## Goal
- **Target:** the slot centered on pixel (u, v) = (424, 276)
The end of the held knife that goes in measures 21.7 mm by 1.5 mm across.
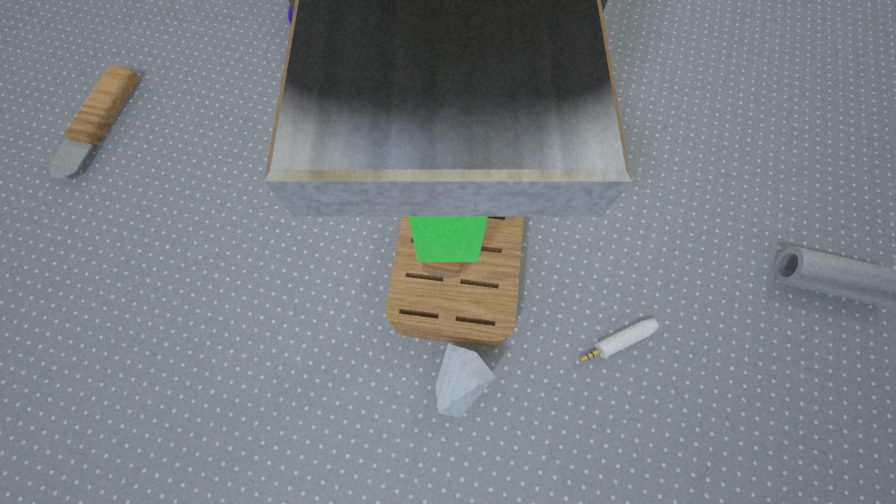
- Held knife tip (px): (440, 276)
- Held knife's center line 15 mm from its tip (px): (441, 269)
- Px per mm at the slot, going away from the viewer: 1.6
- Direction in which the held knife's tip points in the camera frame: [-0.06, 0.29, 0.95]
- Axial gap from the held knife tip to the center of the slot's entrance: 4.9 mm
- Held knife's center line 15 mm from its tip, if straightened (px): (439, 268)
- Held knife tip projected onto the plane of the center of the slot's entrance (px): (440, 278)
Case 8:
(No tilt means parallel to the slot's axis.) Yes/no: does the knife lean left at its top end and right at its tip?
no
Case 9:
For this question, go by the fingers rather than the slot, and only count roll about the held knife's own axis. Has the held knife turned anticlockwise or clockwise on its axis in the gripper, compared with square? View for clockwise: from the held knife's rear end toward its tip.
Clockwise
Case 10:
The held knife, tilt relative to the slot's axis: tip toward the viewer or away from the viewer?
Away
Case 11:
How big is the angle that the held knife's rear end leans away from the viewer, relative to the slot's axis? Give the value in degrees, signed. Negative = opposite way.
-3
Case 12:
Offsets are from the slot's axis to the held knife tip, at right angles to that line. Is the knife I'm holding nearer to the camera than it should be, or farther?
It's nearer than it should be.
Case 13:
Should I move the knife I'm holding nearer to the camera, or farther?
I should move it farther.
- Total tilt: 5°
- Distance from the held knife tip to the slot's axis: 9.7 mm
